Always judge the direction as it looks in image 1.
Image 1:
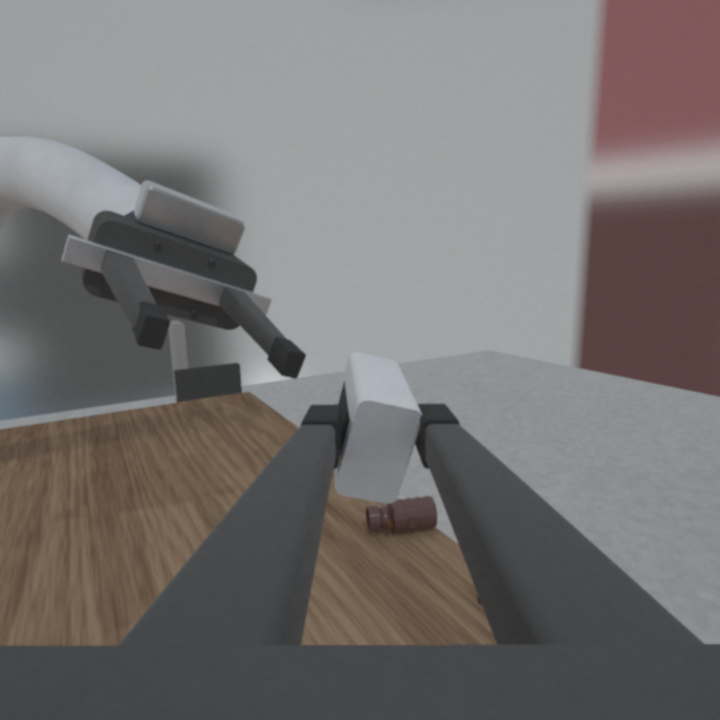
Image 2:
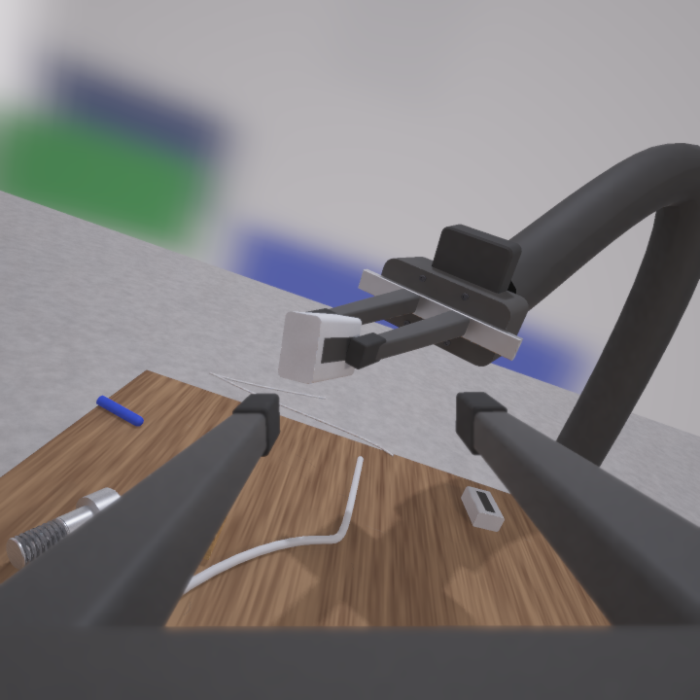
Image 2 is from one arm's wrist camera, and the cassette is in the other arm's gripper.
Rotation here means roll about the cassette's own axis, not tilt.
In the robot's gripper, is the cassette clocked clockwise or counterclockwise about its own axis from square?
Clockwise
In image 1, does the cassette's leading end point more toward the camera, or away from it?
Away
